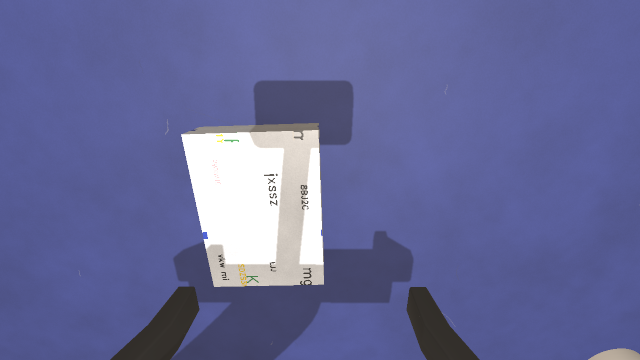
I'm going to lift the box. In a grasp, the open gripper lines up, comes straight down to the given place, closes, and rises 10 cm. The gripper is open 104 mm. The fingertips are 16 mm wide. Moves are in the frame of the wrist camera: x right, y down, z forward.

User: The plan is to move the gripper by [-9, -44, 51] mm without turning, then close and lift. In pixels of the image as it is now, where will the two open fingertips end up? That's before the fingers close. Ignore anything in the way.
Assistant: [217, 201] and [369, 201]

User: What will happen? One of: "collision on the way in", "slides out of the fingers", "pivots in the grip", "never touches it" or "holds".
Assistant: collision on the way in
